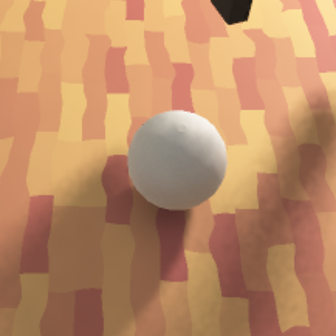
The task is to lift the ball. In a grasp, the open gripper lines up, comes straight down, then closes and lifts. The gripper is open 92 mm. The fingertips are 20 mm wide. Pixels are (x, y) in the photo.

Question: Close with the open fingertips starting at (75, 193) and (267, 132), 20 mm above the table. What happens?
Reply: It's held firmly, and lifts cleanly.
